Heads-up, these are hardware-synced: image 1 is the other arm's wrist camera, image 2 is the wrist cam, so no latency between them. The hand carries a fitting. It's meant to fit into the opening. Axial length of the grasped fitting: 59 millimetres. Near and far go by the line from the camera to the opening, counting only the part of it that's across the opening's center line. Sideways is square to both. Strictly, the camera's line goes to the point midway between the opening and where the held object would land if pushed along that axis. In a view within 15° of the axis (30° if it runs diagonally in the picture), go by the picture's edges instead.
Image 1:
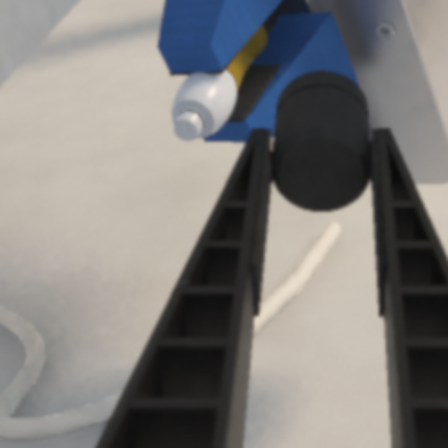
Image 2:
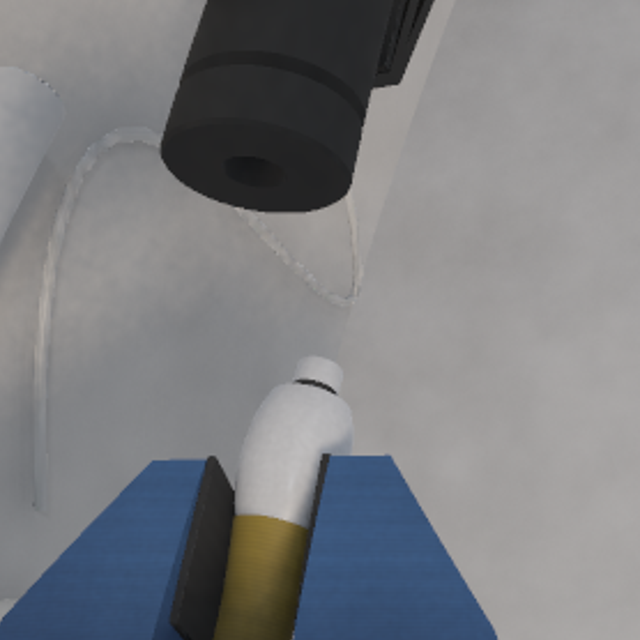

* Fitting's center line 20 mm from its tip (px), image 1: (214, 86)
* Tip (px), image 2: (321, 367)

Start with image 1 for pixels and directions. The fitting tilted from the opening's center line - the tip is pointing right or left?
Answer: Left

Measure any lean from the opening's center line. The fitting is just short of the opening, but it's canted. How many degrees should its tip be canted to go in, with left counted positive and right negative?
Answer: -12°
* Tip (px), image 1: (185, 130)
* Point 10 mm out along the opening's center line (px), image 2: (231, 270)

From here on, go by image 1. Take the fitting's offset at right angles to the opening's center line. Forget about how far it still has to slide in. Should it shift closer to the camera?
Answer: Yes

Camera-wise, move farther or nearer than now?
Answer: Nearer
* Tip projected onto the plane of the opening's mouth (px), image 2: (334, 291)

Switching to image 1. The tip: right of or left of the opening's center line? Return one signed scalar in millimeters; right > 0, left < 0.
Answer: -27.7

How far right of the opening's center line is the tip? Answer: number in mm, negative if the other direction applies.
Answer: -27.7
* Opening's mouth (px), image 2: (253, 172)

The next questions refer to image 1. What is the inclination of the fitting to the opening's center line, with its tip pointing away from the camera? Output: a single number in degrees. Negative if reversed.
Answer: 3

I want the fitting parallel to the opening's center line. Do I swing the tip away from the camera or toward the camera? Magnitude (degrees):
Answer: Toward, 3°
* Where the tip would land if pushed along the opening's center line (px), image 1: (179, 154)
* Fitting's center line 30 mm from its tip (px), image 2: (259, 607)
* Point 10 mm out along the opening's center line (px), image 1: (322, 88)
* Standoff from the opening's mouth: 9.8 mm
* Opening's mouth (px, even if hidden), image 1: (322, 111)

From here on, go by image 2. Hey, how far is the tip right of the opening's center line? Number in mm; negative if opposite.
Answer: 11.1

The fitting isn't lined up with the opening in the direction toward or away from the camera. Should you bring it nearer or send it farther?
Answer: Nearer

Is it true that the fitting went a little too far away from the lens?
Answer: Yes
